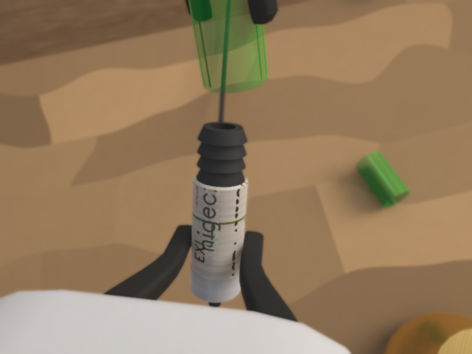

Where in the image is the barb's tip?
(223, 126)
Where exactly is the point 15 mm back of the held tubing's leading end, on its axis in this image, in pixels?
(227, 22)
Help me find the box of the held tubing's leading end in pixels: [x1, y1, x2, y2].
[203, 70, 267, 93]
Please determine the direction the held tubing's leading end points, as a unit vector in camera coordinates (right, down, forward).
[0.13, 0.84, 0.52]
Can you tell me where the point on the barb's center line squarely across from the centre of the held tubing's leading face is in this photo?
(225, 82)
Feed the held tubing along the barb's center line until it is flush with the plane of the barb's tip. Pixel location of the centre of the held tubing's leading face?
(233, 124)
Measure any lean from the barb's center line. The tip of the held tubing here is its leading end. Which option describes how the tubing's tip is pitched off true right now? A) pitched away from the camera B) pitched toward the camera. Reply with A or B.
A
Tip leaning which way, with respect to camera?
Away from the camera.
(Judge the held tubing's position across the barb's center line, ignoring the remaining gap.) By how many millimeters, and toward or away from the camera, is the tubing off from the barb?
2.8 mm away from the camera.
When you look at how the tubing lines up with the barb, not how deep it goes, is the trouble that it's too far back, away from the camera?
Yes
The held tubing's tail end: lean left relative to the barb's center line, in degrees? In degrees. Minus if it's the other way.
11
